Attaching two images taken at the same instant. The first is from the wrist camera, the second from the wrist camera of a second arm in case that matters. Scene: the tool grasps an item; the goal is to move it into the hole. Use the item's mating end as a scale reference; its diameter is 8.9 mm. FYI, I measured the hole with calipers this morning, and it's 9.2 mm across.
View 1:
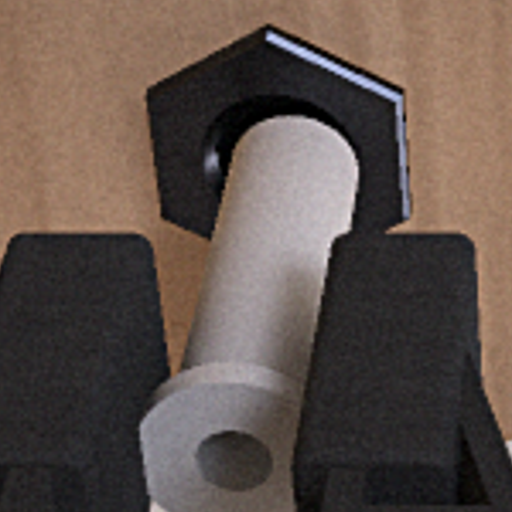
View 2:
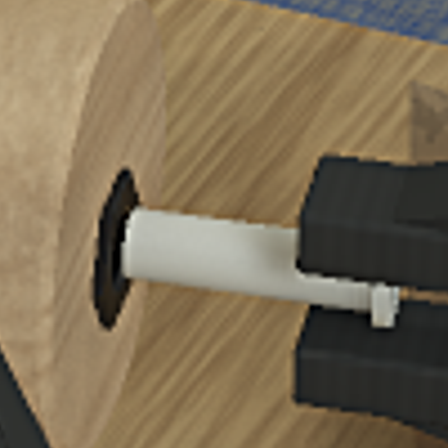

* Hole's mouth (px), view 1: (279, 161)
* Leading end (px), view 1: (295, 169)
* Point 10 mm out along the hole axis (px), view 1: (262, 238)
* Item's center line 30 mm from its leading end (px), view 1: (240, 428)
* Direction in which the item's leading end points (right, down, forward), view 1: [-0.02, -0.59, 0.81]
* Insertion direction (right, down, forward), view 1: [-0.02, -0.59, 0.81]
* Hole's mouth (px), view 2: (122, 250)
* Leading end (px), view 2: (131, 243)
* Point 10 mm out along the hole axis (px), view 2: (200, 260)
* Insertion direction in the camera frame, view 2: [-0.96, -0.14, 0.25]
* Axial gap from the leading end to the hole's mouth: 1.1 mm
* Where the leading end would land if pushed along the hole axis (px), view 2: (122, 241)
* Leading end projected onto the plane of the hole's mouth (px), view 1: (296, 161)
